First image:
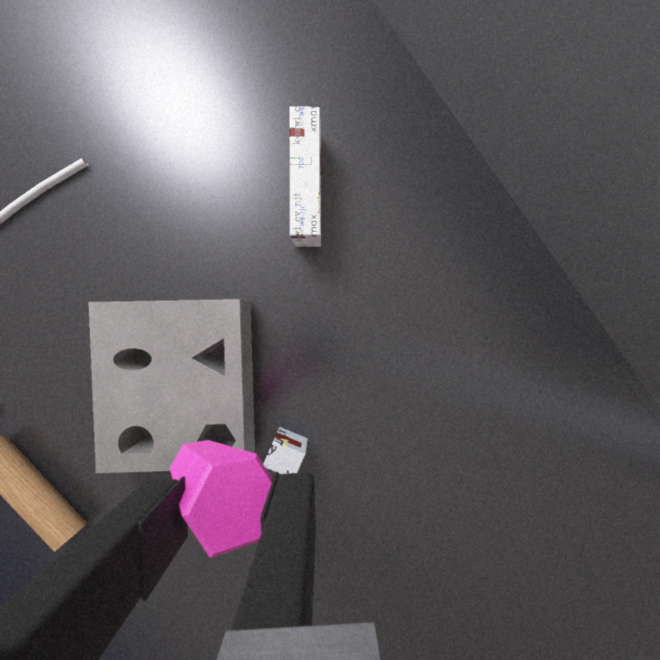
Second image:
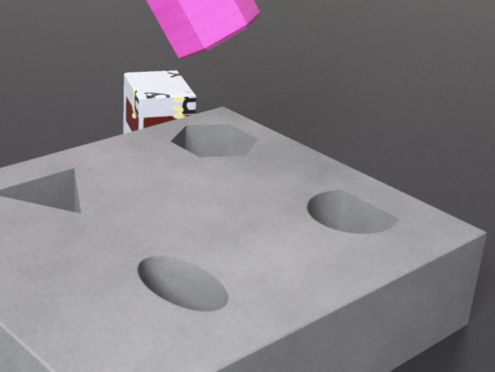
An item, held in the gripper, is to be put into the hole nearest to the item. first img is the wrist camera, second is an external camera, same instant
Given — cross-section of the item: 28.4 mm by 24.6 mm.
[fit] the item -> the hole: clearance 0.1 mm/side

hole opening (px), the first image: (216,440)
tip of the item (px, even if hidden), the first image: (196,462)
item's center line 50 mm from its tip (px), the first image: (206,473)
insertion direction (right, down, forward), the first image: [-0.02, -0.03, 1.00]
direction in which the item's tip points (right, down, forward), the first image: [-0.49, 0.27, 0.83]
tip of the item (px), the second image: (221,38)
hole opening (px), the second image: (215,140)
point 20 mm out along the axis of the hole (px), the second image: (218,80)
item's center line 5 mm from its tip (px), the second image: (213,23)
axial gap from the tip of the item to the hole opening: 3.4 cm
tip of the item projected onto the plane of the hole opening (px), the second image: (215,140)
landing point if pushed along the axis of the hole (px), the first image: (216,440)

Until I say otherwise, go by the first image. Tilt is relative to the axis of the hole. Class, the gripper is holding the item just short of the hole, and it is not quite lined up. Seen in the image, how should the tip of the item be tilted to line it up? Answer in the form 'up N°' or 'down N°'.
up 17°

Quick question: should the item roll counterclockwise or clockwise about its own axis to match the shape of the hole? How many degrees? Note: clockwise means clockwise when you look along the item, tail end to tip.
clockwise, 1 degree
